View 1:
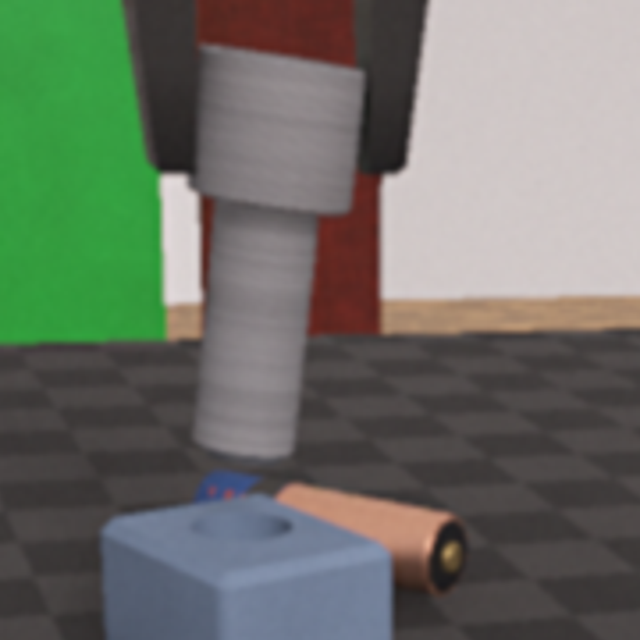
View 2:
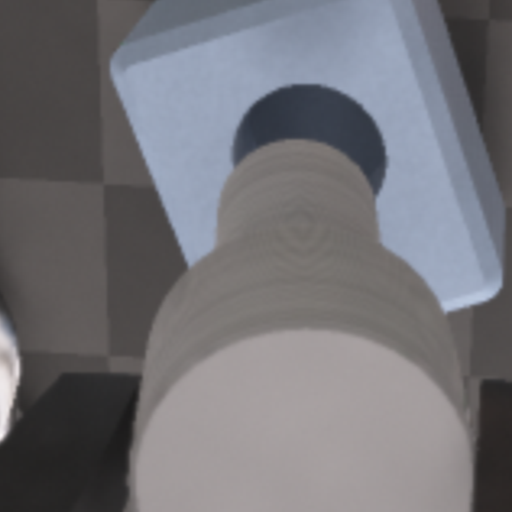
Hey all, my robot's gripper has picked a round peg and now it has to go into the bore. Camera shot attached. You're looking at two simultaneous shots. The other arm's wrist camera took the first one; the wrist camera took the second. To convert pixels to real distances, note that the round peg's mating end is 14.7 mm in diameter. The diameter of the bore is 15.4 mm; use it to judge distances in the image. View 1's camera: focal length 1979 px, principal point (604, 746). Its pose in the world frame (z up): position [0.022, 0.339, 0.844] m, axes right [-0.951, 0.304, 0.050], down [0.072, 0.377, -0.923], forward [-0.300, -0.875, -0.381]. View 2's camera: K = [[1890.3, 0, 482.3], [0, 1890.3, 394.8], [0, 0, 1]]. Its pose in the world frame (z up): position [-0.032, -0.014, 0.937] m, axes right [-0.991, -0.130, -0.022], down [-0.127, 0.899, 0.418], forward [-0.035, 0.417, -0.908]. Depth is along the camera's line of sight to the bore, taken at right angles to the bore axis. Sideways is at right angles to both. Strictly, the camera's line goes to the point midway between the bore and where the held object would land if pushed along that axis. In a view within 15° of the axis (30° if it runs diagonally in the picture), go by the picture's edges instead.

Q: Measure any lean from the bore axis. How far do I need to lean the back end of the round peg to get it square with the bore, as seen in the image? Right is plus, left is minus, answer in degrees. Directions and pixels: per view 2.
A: -6°

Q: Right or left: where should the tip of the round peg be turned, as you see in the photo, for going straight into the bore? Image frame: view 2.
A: right

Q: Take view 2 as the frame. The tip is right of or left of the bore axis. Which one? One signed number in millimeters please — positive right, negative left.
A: 0

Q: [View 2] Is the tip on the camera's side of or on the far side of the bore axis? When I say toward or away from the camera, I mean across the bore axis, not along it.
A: Far side

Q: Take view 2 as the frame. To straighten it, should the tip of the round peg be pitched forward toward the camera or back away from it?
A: The tip should be pitched forward toward the camera.

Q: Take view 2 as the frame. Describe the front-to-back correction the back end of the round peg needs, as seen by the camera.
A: Leaning away from the camera
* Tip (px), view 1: (242, 457)
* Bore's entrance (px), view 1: (241, 526)
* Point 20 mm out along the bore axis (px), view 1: (239, 396)
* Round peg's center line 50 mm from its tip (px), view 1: (277, 110)
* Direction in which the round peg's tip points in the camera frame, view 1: [-0.16, 0.93, 0.32]
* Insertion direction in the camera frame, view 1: [-0.05, 0.92, 0.38]
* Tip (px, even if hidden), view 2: (297, 208)
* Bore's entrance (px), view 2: (309, 159)
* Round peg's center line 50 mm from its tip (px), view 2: (304, 439)
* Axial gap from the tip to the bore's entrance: 11 mm
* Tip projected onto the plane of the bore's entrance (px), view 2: (309, 172)
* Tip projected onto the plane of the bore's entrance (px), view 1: (243, 528)
